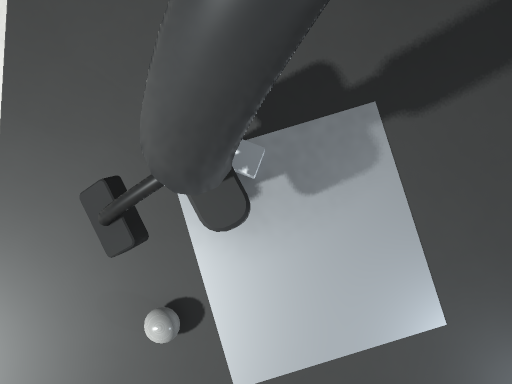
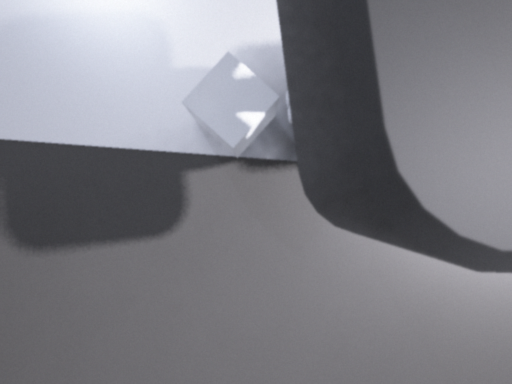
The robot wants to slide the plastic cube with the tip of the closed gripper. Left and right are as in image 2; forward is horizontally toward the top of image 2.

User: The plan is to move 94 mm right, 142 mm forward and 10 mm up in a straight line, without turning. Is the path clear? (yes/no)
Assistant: no
